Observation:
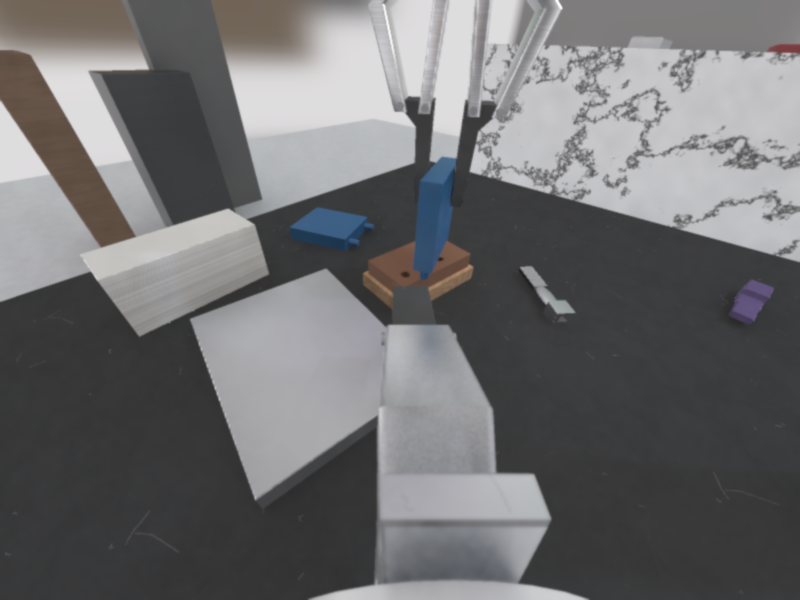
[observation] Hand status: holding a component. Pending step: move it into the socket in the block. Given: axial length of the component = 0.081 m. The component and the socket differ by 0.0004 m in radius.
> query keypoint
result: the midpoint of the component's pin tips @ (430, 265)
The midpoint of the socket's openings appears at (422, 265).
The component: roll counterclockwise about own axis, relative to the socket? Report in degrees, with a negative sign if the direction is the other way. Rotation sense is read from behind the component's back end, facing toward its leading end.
30
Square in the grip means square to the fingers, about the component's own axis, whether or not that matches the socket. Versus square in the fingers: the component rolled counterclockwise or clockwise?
Clockwise
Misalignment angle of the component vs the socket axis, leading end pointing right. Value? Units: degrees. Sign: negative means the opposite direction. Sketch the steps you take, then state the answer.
Leading end at (430, 265)
50 mm back along its center line: (436, 210)
If it were straight, that would be at (436, 210)
The difference has a component of 0.0 px left
At about 1.32 px/mm, that's 0.0 / 1.32 = 0.0 mm
Its back end leans asin(0.0 / 50) = 0° that way
Answer: 0
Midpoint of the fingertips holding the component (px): (438, 200)
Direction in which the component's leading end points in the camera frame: [-0.03, 0.77, 0.63]
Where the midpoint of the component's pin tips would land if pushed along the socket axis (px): (429, 267)
